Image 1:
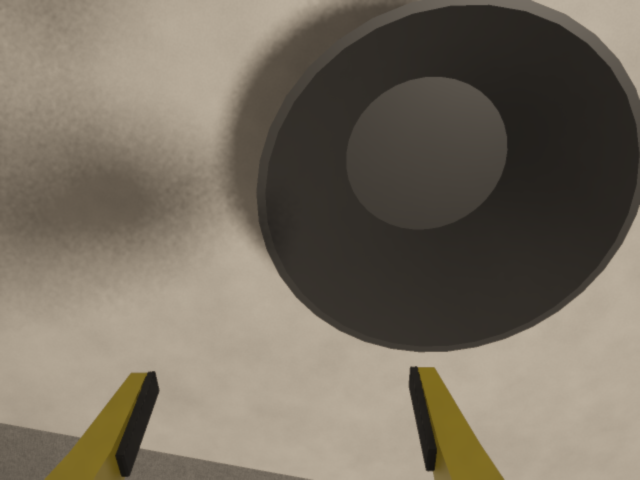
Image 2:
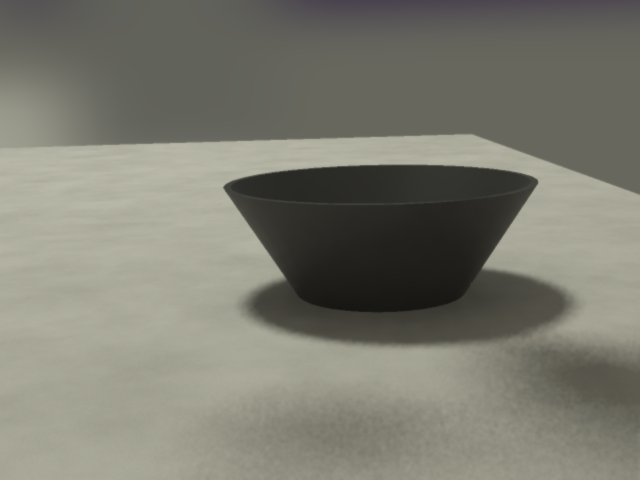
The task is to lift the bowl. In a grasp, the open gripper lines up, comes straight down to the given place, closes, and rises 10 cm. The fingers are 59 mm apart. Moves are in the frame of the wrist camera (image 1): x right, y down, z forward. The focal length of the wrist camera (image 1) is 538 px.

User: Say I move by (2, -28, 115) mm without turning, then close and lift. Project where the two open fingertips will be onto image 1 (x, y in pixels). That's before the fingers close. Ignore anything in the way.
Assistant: (239, 250) and (370, 248)

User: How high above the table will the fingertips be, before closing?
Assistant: 38 mm

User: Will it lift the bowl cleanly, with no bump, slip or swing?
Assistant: No

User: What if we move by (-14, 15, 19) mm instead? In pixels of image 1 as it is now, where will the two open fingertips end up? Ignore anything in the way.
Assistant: (128, 416) and (347, 412)

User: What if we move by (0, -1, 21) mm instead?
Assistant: (180, 355) and (396, 351)

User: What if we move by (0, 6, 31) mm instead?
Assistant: (189, 373) and (391, 369)

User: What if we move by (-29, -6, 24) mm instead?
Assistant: (79, 337) and (290, 333)

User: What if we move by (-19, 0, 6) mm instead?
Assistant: (87, 374) and (327, 369)

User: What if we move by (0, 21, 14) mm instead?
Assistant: (174, 446) and (399, 442)

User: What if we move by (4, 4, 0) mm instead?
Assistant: (176, 398) and (426, 393)

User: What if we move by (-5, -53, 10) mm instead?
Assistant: (148, 161) and (381, 157)
